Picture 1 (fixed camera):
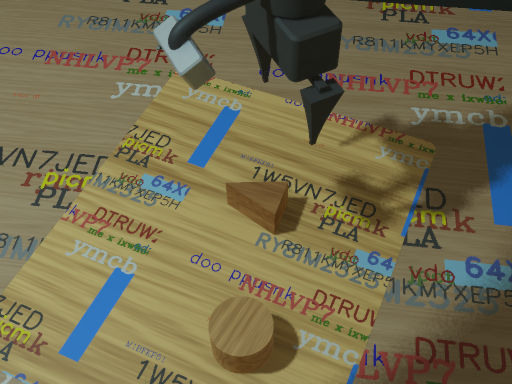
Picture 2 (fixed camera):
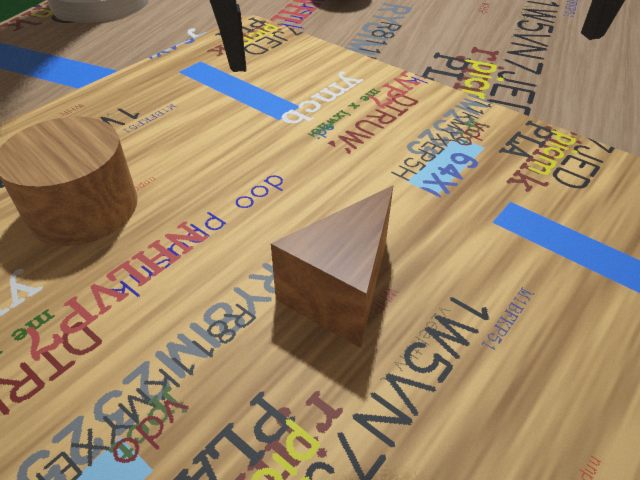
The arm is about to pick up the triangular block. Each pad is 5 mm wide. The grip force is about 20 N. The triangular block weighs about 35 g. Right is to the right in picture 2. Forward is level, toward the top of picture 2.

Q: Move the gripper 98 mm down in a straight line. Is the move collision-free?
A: Yes
